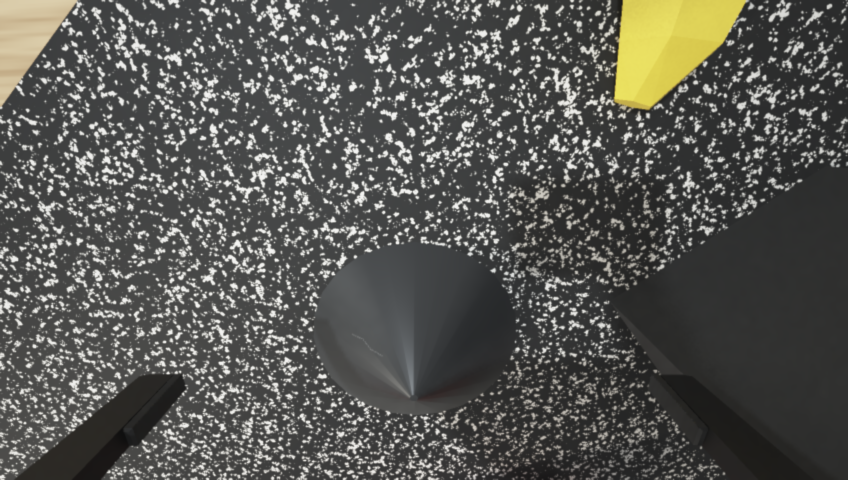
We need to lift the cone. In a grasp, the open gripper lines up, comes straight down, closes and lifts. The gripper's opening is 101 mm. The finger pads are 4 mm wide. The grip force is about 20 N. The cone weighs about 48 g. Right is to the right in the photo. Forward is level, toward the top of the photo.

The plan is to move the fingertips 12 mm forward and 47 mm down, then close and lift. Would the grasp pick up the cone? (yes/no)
no

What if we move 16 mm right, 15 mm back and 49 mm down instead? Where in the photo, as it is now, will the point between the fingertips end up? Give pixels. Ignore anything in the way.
(464, 316)

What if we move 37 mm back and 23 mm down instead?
(419, 423)

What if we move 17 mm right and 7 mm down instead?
(491, 359)

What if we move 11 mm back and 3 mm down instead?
(419, 407)

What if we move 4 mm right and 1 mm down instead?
(436, 378)
